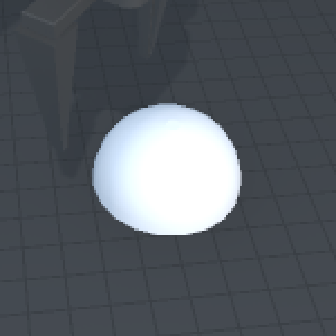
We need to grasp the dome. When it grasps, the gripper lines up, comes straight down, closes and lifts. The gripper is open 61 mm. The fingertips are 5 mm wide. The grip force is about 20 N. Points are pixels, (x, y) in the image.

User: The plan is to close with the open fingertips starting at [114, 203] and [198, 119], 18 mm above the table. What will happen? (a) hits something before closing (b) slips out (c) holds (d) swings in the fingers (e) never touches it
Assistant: a
